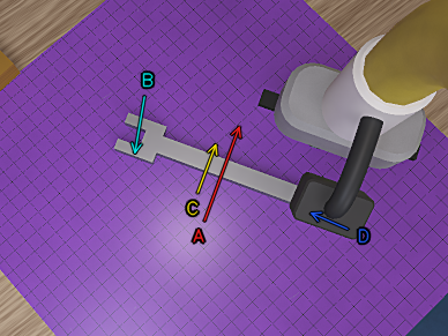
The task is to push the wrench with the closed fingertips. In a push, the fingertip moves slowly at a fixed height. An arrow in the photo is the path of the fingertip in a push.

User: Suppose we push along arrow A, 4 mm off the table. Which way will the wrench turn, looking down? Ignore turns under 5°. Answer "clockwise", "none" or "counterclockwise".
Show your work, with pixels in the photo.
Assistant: The push goes from (204, 220) to (239, 127).
In the photo, it goes mostly up.
The center of mass is at (212, 165).
The push's line passes right of the center of mass.
Pushing up, right of the center of mass, turns it counterclockwise.
Answer: counterclockwise
